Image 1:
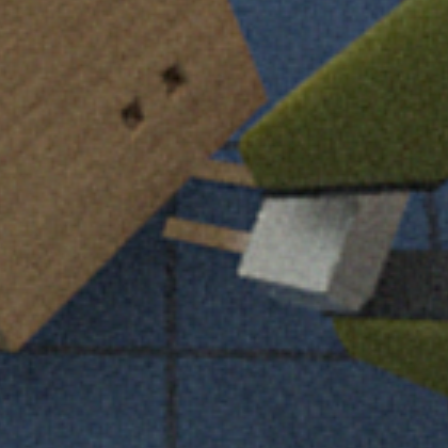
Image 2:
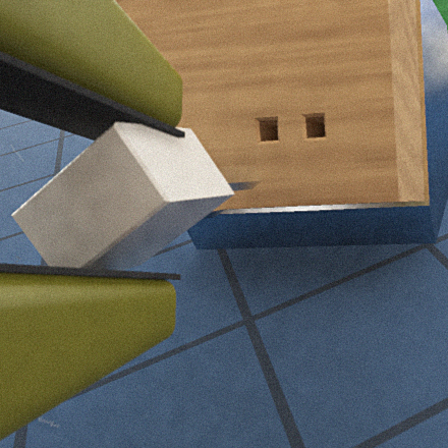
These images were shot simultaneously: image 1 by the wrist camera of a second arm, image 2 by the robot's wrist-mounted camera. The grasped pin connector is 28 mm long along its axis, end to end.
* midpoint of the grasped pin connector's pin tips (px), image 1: (183, 200)
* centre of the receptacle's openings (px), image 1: (155, 98)
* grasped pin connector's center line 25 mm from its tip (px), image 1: (352, 231)
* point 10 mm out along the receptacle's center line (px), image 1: (214, 102)
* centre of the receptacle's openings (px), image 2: (290, 128)
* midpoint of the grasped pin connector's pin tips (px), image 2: (234, 192)
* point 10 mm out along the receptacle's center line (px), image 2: (256, 119)
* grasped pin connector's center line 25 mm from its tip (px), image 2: (105, 206)
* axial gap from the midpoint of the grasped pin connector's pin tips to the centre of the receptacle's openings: 5.9 mm
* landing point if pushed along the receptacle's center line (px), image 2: (255, 192)
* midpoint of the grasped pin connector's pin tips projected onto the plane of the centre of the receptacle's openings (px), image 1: (149, 195)
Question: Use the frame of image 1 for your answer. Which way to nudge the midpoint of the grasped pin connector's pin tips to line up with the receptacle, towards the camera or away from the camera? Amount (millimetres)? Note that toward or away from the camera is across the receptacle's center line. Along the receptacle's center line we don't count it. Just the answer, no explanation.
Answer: towards, 0.6 mm
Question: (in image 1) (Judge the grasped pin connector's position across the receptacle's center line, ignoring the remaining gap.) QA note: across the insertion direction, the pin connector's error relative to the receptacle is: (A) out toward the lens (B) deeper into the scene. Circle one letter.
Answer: B
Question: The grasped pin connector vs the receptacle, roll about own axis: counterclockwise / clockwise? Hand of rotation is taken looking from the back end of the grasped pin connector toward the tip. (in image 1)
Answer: counterclockwise
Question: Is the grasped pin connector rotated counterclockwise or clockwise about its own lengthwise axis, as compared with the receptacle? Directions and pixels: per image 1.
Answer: counterclockwise
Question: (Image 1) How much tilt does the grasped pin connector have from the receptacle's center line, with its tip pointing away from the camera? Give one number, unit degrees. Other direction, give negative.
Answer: -3
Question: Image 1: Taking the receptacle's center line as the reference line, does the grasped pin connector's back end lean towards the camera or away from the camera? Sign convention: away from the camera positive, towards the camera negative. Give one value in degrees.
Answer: 3
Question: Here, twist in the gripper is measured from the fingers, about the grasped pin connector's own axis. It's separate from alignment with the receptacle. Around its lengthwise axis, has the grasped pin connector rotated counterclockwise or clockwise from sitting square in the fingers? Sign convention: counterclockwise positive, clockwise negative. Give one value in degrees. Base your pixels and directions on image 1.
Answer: 32
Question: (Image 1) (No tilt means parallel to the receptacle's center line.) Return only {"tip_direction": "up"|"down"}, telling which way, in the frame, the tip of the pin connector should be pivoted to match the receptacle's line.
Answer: {"tip_direction": "down"}
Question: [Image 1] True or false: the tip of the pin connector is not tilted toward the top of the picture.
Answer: False
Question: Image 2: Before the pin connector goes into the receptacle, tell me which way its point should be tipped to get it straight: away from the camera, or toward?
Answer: Toward
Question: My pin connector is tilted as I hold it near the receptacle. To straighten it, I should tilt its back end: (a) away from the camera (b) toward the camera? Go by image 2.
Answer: a
